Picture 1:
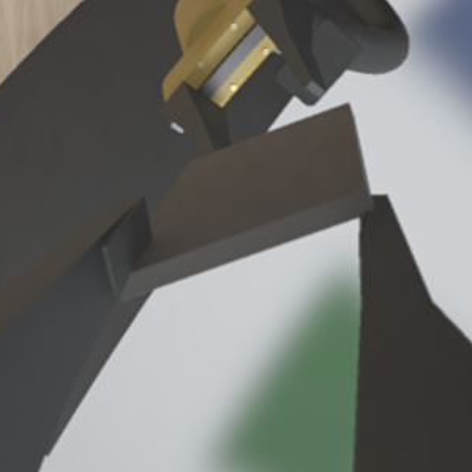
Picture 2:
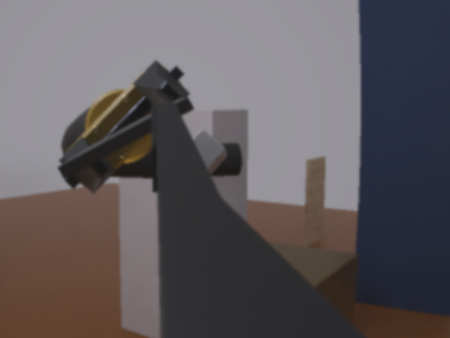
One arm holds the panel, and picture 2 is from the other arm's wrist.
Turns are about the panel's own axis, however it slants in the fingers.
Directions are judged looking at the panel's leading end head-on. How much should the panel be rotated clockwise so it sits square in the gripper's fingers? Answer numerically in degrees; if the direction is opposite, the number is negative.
-18
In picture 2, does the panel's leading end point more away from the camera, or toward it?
toward
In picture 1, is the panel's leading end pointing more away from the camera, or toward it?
away
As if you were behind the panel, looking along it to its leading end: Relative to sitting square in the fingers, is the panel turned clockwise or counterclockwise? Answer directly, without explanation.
counterclockwise
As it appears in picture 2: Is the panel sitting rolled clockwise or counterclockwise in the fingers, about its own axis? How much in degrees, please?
clockwise, 18°
